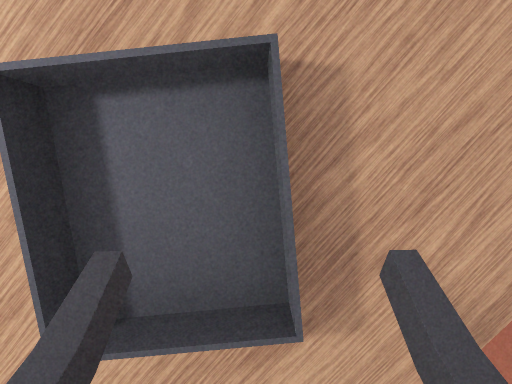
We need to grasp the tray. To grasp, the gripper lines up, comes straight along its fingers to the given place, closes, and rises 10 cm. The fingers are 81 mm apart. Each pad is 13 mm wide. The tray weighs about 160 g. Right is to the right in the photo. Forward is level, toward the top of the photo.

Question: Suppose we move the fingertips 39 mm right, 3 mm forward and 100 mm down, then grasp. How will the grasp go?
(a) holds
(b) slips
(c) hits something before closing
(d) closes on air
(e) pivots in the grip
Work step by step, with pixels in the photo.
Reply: Open fingertips: (252, 201) and (378, 201)
Their height above the table: 16 mm
Way in: clear.
The fingers overlap it by 34 mm from their tips.
Width at the pads: 5 mm
Once gripped, the pads press on it head-on.
Weight: about 160 g
Center of mass: (168, 203)
The pads can hold that.
Answer: a

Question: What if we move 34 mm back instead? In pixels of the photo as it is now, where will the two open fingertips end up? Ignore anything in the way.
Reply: (133, 363) and (377, 361)

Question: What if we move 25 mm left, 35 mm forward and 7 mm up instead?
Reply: (17, 152) and (311, 151)
